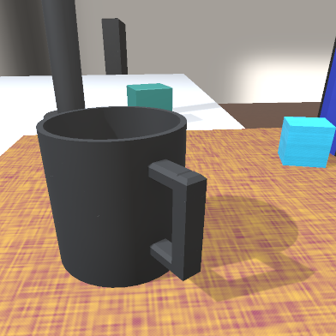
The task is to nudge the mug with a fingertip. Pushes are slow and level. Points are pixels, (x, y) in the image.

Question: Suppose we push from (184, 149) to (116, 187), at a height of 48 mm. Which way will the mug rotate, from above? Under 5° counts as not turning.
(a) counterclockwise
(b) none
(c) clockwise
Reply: b
